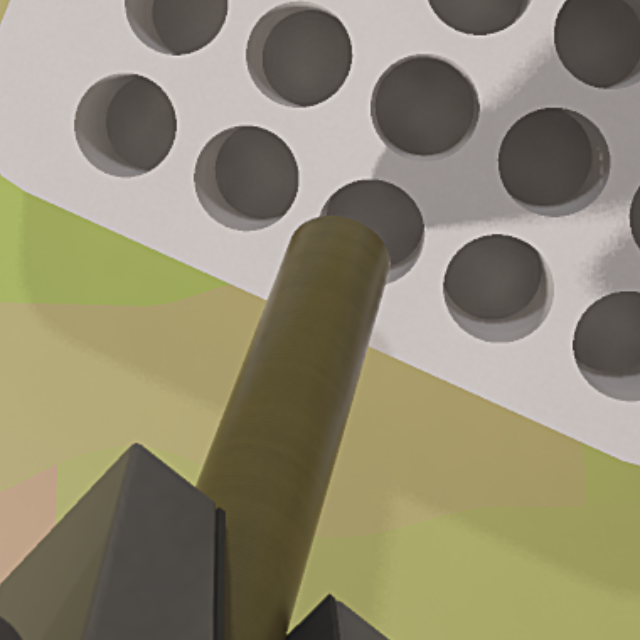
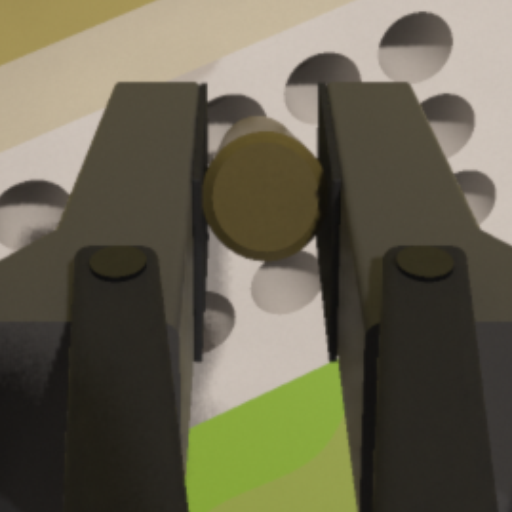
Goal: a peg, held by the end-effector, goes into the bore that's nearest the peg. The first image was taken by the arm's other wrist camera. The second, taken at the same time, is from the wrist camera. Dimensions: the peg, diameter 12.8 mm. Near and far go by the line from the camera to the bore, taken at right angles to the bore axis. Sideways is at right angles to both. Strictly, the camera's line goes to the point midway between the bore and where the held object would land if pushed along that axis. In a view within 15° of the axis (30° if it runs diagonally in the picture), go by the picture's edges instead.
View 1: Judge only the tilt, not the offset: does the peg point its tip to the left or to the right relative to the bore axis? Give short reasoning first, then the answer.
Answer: Tip at [340, 252]
50 mm back along its center line: [234, 571]
If it were straight, that would be at [309, 313]
The difference has a component of 84.3 px to the left
At about 10.76 px/mm, that's 84.3 / 10.76 = 7.8 mm
Its back end leans asin(7.8 / 50) = 9° that way, so its tip points to the right
So: right
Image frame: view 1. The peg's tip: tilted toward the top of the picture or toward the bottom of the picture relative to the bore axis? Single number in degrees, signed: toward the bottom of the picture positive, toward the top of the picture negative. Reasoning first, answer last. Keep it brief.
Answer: Tip at [340, 252]
50 mm back along its center line: [234, 571]
If it were straight, that would be at [309, 313]
The difference has a component of 282.8 px toward the bottom of the picture
At about 10.79 px/mm, that's 282.8 / 10.79 = 26.2 mm
Its back end leans asin(26.2 / 50) = 32° that way, so its tip points toward the top of the picture
So: -32
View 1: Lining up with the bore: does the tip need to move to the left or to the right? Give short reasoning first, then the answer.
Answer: Tip at [340, 252], bore at [370, 232]
Gap along the axis ≈ 13.4 mm
Pushed straight in, it lands at [346, 241]
Its miss has a component of 24.2 px to the left
Scale that way ≈ 7.52 px/mm
Offset = 24.2 / 7.52 = 3.2 mm
So: right
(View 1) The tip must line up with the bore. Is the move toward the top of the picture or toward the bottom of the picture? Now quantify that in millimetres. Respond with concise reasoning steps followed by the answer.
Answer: Tip at [340, 252], bore at [370, 232]
Gap along the axis ≈ 13.4 mm
Pushed straight in, it lands at [346, 241]
Its miss has a component of 8.8 px toward the bottom of the picture
Scale that way ≈ 7.48 px/mm
Offset = 8.8 / 7.48 = 1.2 mm
So: up, 1.2 mm
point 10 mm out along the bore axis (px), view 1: [367, 240]
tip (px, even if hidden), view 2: [258, 155]
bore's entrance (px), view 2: [228, 130]
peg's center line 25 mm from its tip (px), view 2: [259, 165]
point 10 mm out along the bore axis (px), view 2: [243, 161]
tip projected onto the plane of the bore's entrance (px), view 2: [237, 114]
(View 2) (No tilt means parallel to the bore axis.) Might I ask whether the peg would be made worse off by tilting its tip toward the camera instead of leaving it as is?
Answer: No
